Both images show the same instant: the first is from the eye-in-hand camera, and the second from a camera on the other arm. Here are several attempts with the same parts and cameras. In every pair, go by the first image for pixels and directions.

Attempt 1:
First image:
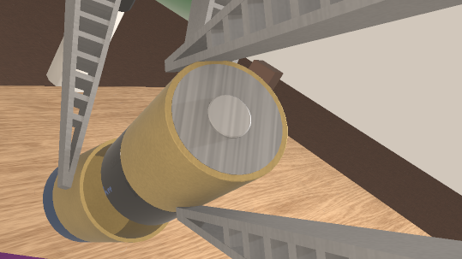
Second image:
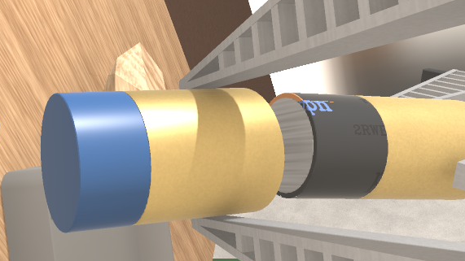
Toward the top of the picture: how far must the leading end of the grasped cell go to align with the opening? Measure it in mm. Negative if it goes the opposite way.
-2.3
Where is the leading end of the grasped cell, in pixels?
(146, 177)

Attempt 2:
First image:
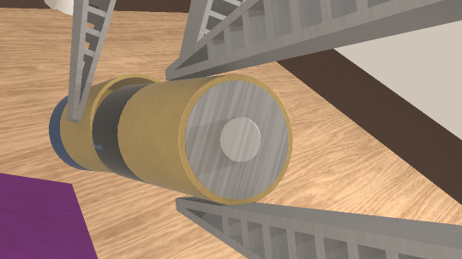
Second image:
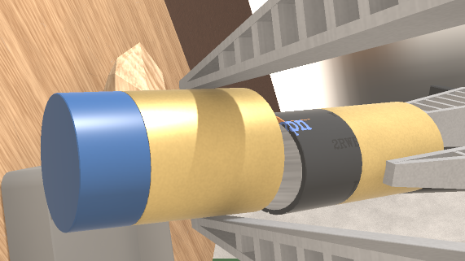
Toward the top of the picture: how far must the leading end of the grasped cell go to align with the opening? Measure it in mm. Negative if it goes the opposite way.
+2.7
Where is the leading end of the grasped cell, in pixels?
(135, 131)
